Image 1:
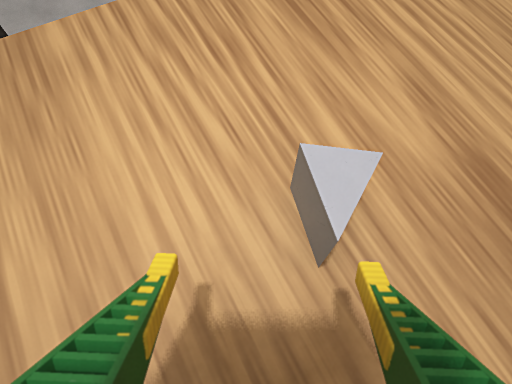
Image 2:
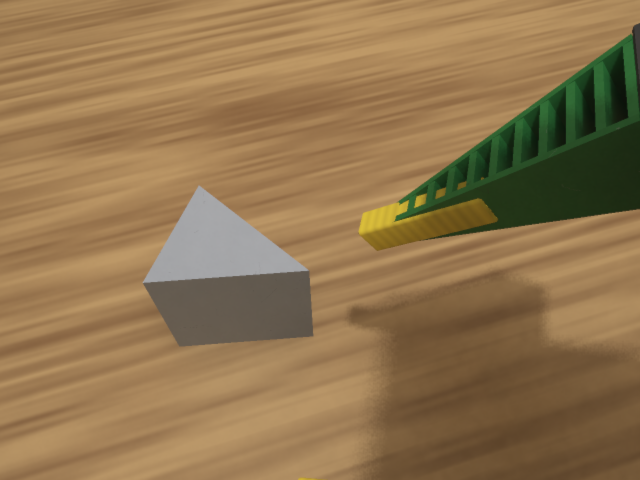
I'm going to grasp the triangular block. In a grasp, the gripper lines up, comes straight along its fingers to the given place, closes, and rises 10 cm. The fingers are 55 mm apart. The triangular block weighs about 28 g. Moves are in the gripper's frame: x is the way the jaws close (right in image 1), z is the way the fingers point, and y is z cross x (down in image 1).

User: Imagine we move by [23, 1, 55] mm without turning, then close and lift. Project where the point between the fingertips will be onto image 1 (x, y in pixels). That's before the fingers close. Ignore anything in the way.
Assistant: [317, 196]

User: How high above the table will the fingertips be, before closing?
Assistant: 24 mm

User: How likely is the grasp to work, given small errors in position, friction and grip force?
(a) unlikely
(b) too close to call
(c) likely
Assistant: c

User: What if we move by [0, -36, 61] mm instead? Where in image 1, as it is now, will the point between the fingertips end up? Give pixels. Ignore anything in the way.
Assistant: [270, 109]

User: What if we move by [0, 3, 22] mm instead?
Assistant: [266, 237]

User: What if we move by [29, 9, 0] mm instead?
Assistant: [356, 294]
